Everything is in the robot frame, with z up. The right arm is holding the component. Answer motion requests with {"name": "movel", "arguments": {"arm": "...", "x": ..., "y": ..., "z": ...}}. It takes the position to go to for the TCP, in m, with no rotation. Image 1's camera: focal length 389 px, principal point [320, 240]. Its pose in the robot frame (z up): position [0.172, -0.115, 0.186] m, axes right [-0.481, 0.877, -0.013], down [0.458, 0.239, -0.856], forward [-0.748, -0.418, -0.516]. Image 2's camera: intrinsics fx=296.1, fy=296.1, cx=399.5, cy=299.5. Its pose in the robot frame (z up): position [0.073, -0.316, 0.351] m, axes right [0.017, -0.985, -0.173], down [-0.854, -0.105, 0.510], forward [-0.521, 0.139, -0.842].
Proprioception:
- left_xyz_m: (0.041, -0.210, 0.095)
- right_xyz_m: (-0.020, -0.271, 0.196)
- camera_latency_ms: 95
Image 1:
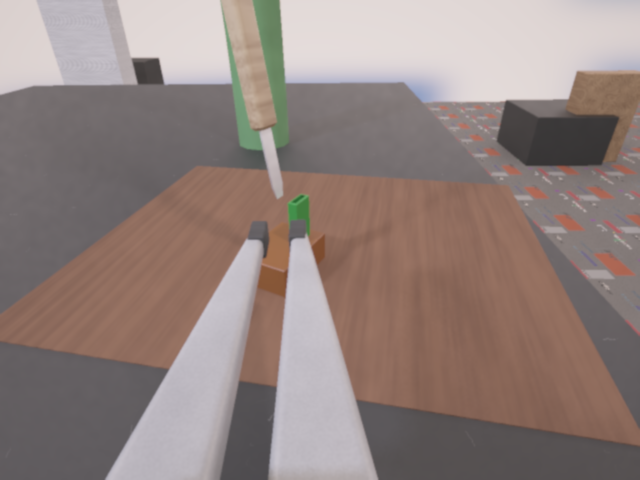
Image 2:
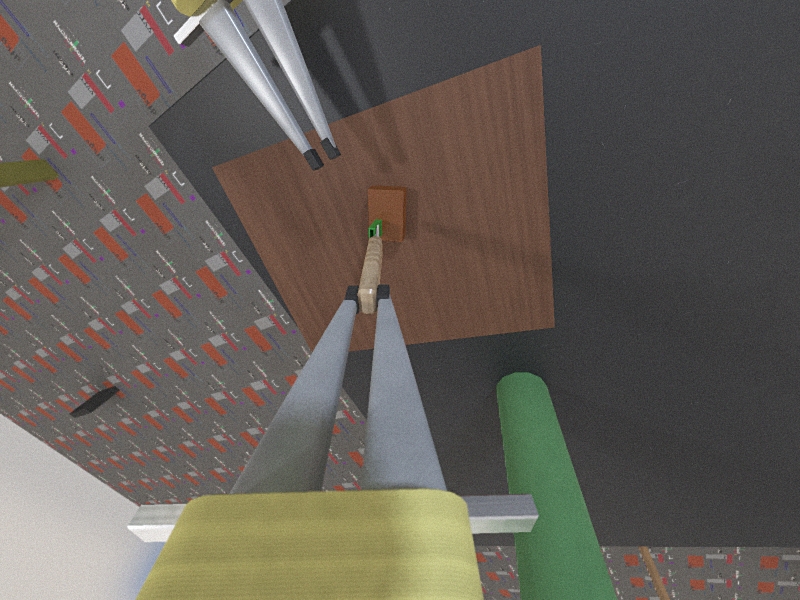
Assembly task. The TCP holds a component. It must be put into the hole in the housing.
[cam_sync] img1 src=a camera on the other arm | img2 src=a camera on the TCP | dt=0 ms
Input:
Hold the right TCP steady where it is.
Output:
{"name": "movel", "arguments": {"arm": "right", "x": -0.020, "y": -0.271, "z": 0.196}}
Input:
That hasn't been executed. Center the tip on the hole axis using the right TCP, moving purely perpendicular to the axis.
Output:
{"name": "movel", "arguments": {"arm": "right", "x": -0.030, "y": -0.263, "z": 0.196}}
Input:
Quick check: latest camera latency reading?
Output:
95 ms
